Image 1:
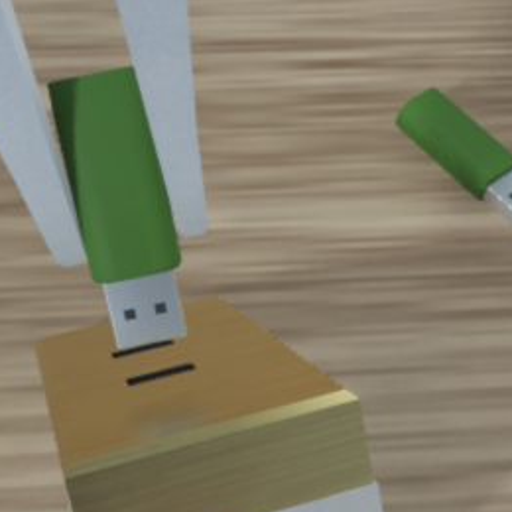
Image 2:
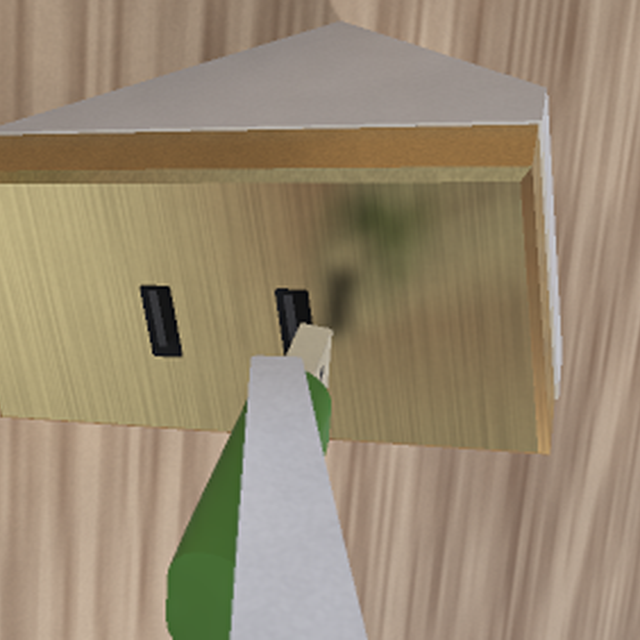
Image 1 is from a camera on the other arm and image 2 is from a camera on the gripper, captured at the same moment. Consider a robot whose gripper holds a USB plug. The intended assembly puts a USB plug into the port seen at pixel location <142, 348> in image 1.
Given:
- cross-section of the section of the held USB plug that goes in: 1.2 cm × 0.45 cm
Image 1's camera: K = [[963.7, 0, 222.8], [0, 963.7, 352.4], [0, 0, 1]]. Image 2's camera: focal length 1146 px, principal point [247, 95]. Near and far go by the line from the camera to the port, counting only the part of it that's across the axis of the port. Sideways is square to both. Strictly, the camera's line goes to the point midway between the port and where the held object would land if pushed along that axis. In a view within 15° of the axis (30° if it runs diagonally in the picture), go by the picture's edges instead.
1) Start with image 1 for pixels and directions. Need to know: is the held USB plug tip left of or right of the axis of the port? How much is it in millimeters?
2 mm right
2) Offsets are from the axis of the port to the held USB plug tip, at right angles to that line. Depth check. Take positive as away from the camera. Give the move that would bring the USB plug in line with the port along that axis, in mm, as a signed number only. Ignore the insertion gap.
+25
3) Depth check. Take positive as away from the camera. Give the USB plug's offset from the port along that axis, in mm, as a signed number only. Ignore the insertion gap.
-25
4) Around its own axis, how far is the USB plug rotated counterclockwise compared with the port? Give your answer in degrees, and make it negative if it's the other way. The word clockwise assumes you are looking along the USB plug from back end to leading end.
-11
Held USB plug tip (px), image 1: [152, 339]
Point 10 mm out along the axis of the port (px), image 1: [131, 300]
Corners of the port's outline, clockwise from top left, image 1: [110, 353], [170, 338], [175, 343], [113, 359]
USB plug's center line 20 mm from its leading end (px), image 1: [127, 226]
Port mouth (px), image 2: [161, 321]
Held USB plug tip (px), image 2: [313, 361]
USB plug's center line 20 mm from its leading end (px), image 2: [275, 454]
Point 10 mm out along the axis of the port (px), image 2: [136, 359]
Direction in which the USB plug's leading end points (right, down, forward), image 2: [0.28, -0.37, 0.89]
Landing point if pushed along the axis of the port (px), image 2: [326, 331]
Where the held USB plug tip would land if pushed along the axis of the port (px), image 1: [161, 381]
